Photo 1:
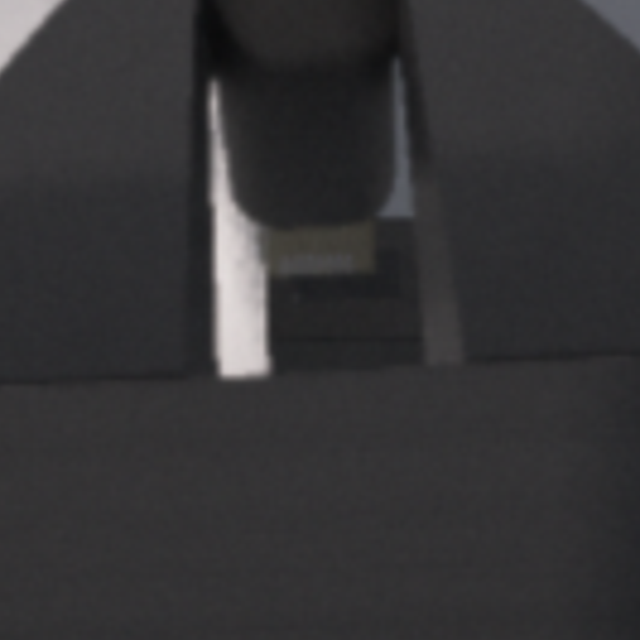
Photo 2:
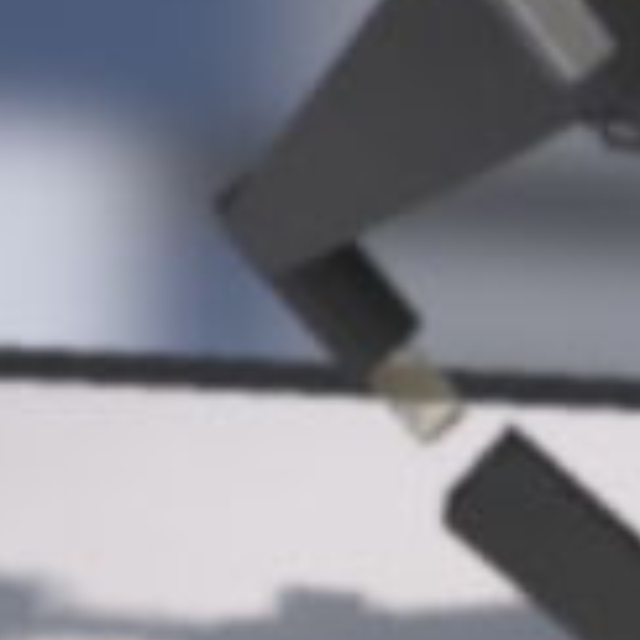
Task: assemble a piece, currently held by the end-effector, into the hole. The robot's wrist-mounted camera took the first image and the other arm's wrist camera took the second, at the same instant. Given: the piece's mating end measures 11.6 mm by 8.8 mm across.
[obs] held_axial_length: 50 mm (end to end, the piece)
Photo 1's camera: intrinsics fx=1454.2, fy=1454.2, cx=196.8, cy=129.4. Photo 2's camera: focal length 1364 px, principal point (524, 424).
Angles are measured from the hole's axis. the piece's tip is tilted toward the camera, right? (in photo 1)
no
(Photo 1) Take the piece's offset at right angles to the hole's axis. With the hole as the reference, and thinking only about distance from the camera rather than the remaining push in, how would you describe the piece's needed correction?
Further from the camera
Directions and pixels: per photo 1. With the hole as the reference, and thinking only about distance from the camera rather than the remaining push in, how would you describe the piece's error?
Closer to the camera than the target
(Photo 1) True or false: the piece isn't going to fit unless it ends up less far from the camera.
False
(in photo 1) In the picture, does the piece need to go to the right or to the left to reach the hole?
It needs to go to the right.
